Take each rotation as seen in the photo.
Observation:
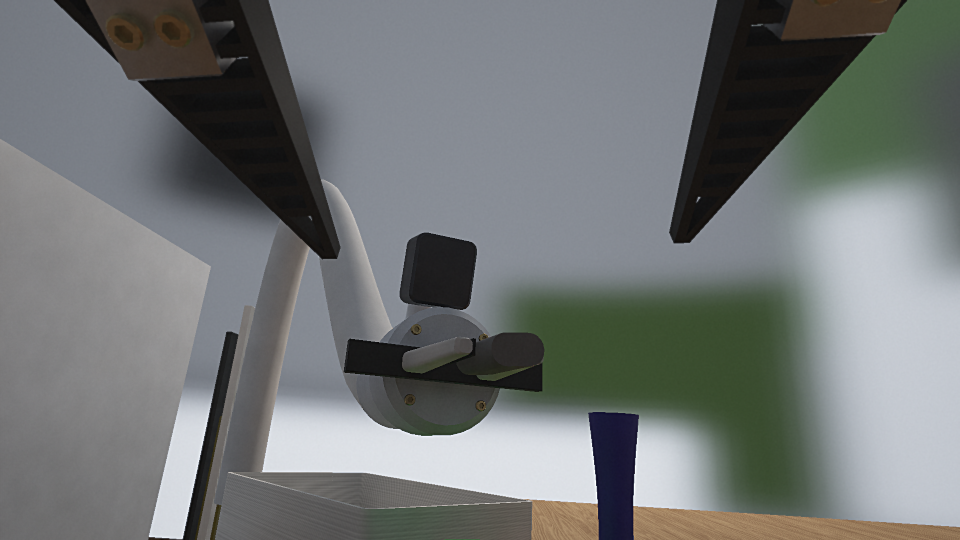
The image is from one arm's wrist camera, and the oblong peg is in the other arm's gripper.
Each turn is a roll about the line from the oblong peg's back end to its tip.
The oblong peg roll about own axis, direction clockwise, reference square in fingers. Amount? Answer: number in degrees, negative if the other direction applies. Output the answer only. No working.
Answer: -6.5

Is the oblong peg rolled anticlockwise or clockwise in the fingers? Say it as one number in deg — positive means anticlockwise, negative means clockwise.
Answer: 6.5

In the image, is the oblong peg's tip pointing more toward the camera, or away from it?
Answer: Toward
